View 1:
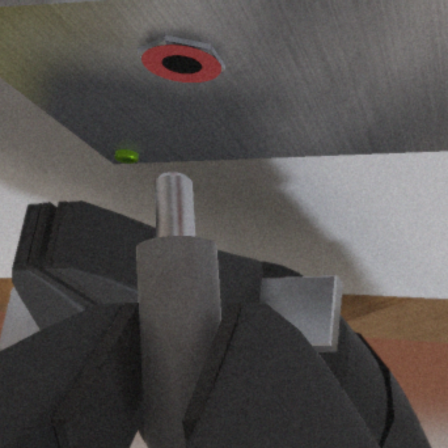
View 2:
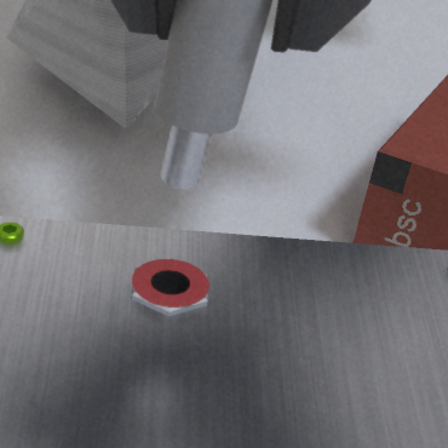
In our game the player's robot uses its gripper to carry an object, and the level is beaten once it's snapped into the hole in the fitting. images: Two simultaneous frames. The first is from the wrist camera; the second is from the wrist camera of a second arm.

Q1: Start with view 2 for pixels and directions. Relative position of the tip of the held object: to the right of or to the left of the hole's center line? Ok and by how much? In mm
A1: 0.6 mm left

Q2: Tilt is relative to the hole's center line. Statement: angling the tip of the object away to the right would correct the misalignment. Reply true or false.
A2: true

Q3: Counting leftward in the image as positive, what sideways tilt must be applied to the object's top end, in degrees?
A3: 6°

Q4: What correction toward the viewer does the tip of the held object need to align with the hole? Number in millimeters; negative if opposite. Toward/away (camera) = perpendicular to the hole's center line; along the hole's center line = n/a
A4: -0.1

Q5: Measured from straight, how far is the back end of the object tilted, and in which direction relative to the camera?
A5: 2°, away from the camera

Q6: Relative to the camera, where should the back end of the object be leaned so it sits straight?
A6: Toward the camera
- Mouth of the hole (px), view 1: (182, 64)
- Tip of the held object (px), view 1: (172, 177)
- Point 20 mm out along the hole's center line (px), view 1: (175, 190)
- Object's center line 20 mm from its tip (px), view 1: (180, 307)
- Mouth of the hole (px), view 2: (170, 282)
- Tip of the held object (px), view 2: (178, 182)
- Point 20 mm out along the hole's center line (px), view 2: (184, 169)
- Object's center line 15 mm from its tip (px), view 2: (203, 84)
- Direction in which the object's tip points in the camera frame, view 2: [-0.13, 0.75, 0.65]
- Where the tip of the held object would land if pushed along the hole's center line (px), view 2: (166, 282)
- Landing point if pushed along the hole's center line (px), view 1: (178, 65)

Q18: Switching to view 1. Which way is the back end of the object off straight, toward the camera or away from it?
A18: Toward the camera, by 4°.
